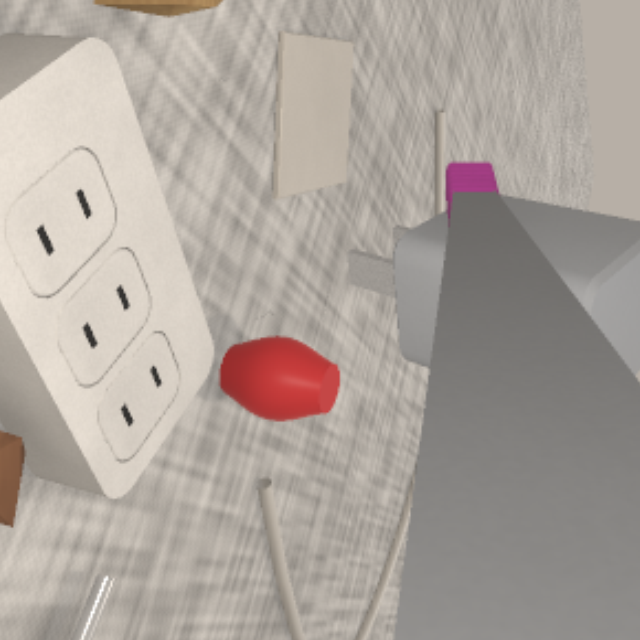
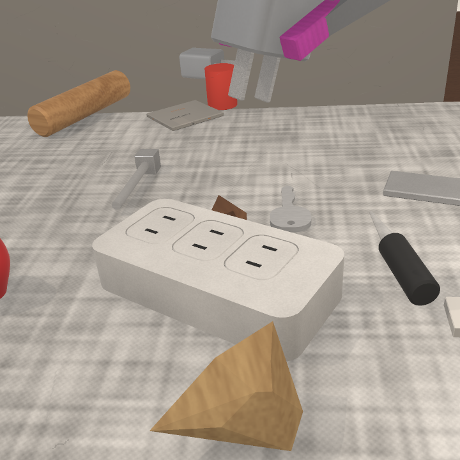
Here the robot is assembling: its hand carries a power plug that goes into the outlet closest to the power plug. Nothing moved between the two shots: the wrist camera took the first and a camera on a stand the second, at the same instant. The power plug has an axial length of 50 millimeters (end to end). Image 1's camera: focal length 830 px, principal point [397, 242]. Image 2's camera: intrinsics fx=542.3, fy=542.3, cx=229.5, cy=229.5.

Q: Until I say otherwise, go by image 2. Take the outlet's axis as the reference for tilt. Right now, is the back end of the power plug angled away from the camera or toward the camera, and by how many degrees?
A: Away from the camera, 10 degrees
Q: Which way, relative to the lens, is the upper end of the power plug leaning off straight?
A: Away from the lens
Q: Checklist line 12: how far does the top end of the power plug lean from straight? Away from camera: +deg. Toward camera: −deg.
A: 10°
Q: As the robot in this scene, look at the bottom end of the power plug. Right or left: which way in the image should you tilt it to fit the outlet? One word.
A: right
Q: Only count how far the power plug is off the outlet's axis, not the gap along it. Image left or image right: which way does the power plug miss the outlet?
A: Image left
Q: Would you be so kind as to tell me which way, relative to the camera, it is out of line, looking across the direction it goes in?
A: Toward the camera
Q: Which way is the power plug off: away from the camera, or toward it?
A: toward
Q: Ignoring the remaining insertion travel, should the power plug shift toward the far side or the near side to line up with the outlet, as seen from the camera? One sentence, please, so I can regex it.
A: It should shift toward the far side.
